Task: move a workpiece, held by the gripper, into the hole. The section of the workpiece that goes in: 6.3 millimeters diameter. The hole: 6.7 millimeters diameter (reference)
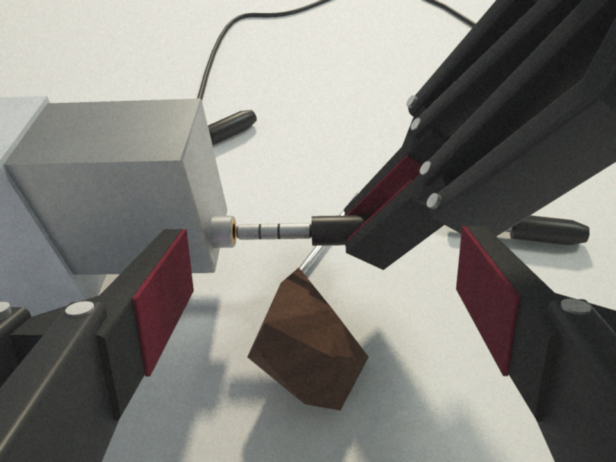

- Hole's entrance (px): (233, 231)
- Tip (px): (237, 232)
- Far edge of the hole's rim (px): (235, 231)
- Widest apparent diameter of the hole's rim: 17 px
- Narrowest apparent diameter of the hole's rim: 3 px
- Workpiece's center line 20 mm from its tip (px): (286, 231)
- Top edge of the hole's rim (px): (233, 223)
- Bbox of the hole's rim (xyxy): [232, 223, 235, 239]
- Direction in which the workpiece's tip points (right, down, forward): [-1.00, 0.02, 0.05]
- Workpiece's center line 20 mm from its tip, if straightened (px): (286, 231)
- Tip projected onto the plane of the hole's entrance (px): (233, 232)

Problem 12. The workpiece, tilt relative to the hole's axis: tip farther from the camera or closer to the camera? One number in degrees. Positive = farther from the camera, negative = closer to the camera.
0
